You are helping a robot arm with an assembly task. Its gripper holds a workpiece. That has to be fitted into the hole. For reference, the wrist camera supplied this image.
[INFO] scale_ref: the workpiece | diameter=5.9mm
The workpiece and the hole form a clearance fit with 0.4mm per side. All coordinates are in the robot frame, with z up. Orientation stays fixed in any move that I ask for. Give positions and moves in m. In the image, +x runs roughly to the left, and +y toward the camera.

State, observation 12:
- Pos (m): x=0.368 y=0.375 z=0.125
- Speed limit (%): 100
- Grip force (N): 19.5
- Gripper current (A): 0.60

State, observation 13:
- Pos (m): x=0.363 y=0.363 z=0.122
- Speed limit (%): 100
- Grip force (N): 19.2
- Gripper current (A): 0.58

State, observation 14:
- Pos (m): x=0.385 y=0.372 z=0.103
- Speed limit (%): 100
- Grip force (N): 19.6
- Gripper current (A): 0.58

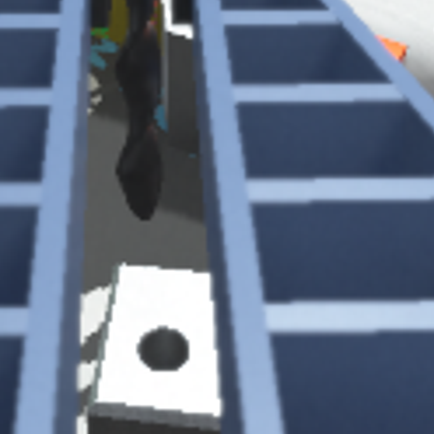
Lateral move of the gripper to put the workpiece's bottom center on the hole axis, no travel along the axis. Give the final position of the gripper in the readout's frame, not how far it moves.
x=0.382 y=0.371 z=0.103
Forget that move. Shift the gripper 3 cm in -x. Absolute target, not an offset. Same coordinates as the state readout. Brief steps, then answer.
Now at x=0.385 y=0.372 z=0.103
Move by x=-0.030 y=0.000 z=0.000
x: 0.385 - 0.030 = 0.355
y: 0.372 + 0.000 = 0.372
z: 0.103 + 0.000 = 0.103
So: x=0.355 y=0.372 z=0.103
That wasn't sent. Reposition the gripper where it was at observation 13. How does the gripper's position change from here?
x=-0.022 y=-0.009 z=0.019
